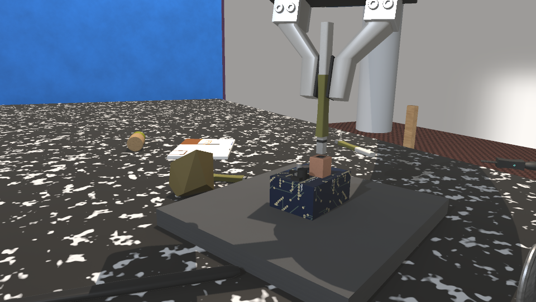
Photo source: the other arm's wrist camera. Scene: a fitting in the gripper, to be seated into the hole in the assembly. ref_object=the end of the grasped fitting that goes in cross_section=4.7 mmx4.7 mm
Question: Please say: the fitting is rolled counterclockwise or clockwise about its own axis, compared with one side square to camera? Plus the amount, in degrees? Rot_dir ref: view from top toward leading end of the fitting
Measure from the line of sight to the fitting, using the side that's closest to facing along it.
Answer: Unclear from this view: somewhere between 73° clockwise and 9° clockwise. I'd look again from closer, or from another side.
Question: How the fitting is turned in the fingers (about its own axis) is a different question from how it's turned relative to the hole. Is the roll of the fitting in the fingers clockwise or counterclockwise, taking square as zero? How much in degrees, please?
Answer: Unclear from this view: somewhere between 62° clockwise and 2° counterclockwise. A closer look or another angle would help.
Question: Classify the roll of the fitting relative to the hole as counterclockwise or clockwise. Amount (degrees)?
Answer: Hard to tell from this view: probably between 16° clockwise and 47° counterclockwise. A closer look or another angle would help.
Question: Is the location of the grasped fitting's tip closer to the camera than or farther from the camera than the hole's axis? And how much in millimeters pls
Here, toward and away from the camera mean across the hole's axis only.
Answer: Can't tell exactly from this view: somewhere between 7.0 mm closer and 4.0 mm farther. I'd look again from closer, or from another side.
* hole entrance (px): x=320, y=156
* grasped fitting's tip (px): x=321, y=153
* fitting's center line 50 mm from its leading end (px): x=324, y=74
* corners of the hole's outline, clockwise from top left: x=315, y=156, x=319, y=155, x=326, y=156, x=322, y=158
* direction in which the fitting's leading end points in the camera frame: [-0.02, 0.97, 0.22]
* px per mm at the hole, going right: 1.6
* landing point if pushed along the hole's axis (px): x=320, y=156
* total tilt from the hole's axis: 0°
